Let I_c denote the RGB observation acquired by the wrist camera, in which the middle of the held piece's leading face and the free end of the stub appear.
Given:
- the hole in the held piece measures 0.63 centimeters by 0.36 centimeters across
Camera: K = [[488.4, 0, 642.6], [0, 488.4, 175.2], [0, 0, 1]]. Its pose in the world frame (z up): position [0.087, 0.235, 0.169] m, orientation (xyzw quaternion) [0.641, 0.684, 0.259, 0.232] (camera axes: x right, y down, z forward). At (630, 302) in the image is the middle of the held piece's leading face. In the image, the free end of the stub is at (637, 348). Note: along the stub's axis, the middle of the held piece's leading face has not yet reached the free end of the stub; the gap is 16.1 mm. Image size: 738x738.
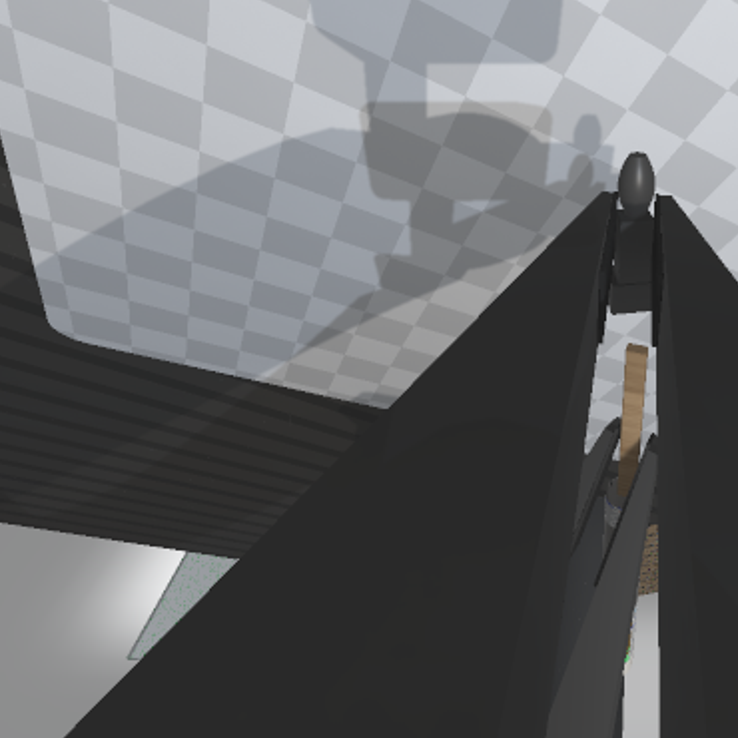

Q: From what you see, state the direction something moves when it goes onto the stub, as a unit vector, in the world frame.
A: [0.94, 0.00, 0.34]
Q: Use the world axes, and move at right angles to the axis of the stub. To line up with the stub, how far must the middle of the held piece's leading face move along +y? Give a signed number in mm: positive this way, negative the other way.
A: 2.7
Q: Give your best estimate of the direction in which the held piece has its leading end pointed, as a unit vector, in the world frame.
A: [0.94, 0.01, 0.33]
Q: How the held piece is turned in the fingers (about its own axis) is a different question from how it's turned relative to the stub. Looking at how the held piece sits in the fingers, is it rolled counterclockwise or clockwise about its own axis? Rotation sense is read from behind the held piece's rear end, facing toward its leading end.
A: counterclockwise
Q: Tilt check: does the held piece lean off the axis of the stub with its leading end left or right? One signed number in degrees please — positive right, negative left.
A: 1
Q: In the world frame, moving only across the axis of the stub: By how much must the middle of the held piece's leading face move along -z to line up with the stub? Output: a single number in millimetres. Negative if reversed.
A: 1.2
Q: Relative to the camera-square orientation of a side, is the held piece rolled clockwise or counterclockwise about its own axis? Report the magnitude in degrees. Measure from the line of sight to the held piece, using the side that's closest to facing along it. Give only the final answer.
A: 13° counterclockwise
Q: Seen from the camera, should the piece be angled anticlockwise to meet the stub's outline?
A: No
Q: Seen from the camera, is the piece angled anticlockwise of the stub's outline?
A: Yes
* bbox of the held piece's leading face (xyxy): [605, 290, 657, 315]
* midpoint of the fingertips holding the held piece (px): (635, 220)
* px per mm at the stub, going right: 3.6
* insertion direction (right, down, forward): [-0.06, 0.93, 0.36]
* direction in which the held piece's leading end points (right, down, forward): [-0.05, 0.93, 0.36]
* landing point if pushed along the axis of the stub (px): (627, 351)
